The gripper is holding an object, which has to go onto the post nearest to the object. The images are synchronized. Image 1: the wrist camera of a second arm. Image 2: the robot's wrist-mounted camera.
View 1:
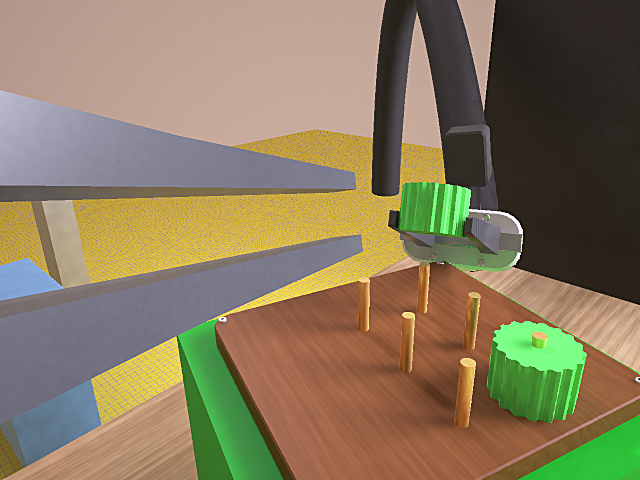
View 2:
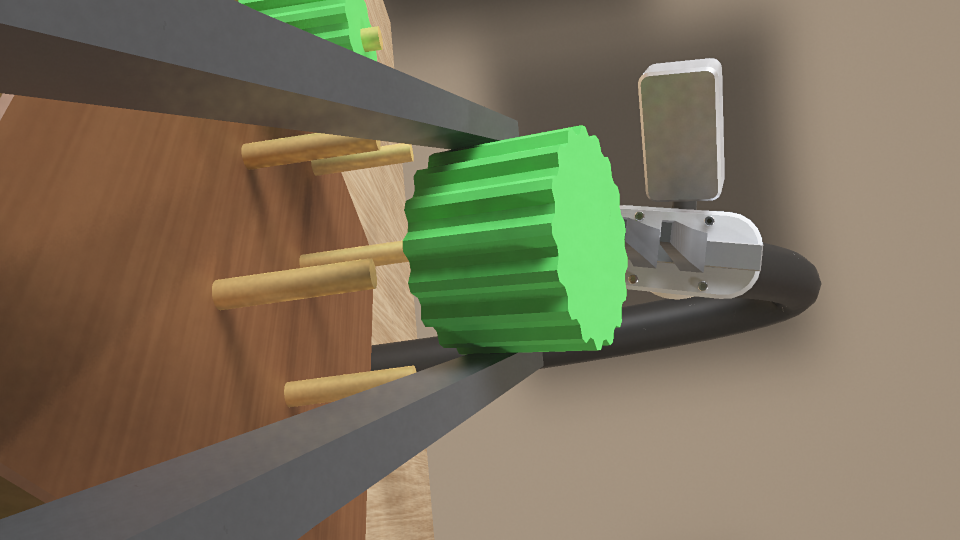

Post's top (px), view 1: (424, 264)
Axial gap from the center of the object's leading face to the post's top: 15.6 mm
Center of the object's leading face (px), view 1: (431, 233)
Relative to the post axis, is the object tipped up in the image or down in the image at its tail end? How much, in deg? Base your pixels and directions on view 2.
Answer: Down, 2°
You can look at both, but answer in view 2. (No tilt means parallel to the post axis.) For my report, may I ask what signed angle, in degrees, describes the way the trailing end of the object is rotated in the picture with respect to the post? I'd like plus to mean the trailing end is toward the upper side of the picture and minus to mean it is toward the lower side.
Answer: -2°
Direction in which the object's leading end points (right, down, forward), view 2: [-0.88, 0.08, 0.47]
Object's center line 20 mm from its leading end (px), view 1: (435, 193)
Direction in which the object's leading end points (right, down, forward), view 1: [-0.12, 0.99, -0.03]
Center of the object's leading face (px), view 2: (460, 252)
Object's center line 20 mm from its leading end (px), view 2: (575, 239)
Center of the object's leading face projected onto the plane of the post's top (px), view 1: (429, 261)
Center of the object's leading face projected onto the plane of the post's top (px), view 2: (367, 265)
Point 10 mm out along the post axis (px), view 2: (430, 265)
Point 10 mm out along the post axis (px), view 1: (425, 246)
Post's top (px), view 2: (373, 273)
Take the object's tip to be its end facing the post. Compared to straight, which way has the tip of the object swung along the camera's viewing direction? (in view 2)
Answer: Away from the camera
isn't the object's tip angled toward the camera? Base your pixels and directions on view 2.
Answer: no
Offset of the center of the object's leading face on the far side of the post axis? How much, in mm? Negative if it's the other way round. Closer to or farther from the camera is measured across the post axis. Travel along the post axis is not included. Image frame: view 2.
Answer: -3.7
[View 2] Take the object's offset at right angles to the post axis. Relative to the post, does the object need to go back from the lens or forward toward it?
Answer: Back from the lens, 3.7 mm.
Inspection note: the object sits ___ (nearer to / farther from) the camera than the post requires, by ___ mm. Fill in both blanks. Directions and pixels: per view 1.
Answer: Farther from, 3.4 mm
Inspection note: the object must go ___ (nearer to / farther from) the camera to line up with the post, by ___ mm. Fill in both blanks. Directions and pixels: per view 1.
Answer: Nearer to, 3.4 mm
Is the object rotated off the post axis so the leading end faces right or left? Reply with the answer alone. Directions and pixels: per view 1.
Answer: Left
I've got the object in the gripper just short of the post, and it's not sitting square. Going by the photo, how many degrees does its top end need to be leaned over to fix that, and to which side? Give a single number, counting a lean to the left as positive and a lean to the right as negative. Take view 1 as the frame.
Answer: 3°
